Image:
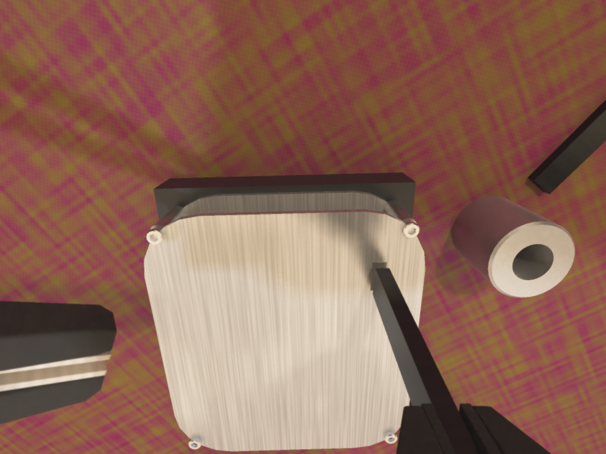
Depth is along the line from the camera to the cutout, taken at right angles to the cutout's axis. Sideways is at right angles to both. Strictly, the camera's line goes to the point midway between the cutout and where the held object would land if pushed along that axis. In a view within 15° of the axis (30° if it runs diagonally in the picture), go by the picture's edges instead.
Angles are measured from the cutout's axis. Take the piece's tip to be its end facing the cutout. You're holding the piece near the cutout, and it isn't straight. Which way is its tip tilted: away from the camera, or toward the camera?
toward
